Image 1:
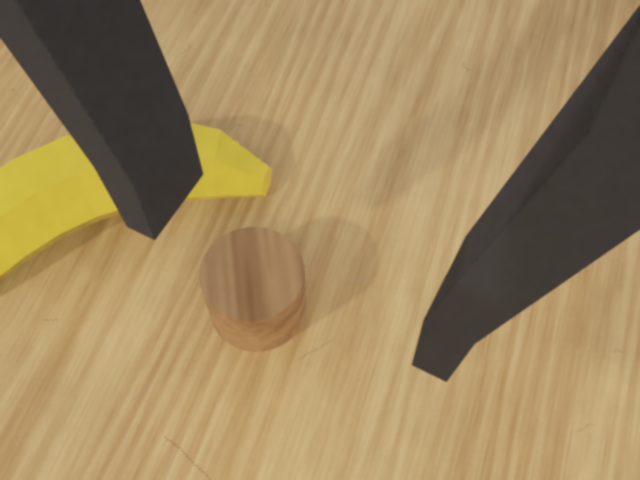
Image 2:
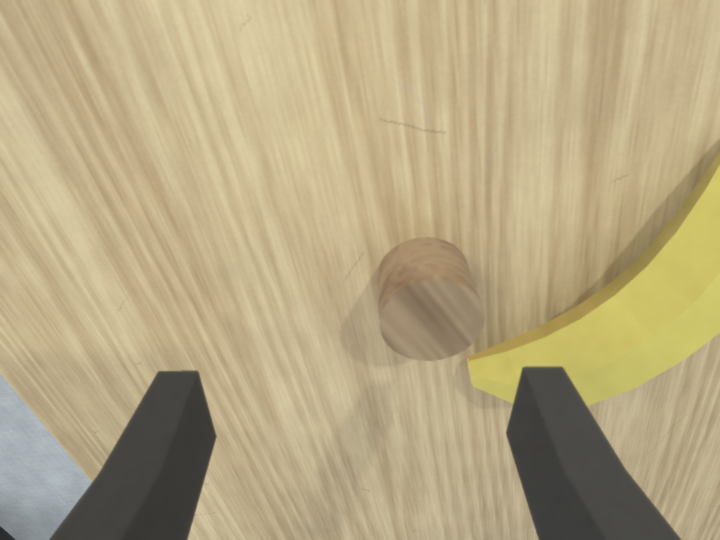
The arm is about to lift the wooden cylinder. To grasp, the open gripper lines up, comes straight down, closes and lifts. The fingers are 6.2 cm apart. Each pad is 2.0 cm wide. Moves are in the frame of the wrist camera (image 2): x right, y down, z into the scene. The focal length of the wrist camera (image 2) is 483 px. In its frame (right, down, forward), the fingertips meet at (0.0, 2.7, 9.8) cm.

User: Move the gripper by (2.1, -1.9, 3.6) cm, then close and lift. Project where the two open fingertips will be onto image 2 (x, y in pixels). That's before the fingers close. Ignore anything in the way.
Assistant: (324, 302) and (548, 299)

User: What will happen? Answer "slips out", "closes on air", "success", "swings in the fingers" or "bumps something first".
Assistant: success

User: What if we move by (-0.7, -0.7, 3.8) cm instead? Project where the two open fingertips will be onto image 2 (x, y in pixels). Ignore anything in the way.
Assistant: (227, 343) and (447, 341)

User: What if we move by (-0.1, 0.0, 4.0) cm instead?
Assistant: (247, 367) and (465, 364)

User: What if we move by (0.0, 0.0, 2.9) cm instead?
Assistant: (243, 374) and (478, 371)
